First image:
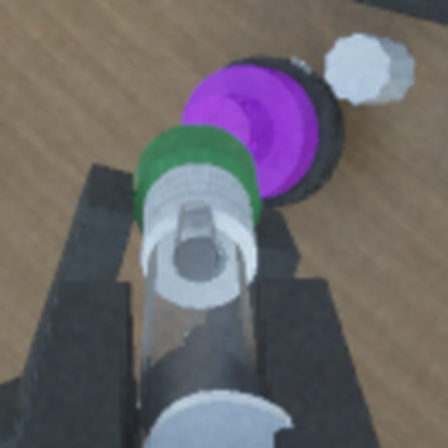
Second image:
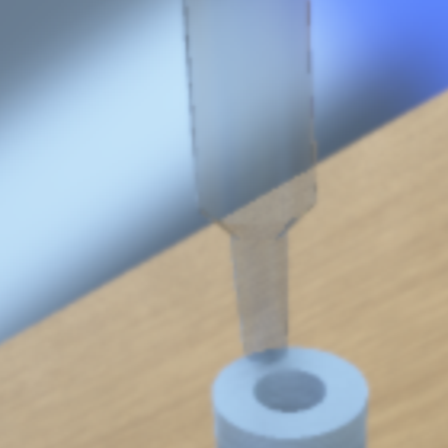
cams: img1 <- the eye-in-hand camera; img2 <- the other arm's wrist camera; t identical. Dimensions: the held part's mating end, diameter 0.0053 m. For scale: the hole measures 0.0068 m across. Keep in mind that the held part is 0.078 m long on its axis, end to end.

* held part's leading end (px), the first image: [195, 215]
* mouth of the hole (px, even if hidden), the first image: [199, 259]
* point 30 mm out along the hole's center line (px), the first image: [206, 393]
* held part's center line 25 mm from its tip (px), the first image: [197, 304]
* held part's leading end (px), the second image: [266, 351]
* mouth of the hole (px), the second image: [289, 390]
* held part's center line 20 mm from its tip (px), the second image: [254, 157]
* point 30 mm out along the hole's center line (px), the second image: [284, 85]
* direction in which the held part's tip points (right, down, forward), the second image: [0.01, 0.95, 0.31]
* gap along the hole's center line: 0 mm
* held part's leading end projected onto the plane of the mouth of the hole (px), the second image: [266, 354]
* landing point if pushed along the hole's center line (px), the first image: [195, 214]
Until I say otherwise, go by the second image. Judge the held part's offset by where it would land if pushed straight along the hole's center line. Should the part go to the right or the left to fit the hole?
It should go to the right.
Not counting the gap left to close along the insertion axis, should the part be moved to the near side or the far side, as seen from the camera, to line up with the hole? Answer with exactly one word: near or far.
near
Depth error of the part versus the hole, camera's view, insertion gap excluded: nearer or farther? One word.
farther
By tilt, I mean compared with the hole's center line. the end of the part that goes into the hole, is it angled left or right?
right
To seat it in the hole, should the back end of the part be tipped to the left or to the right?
right
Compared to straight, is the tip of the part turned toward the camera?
Yes
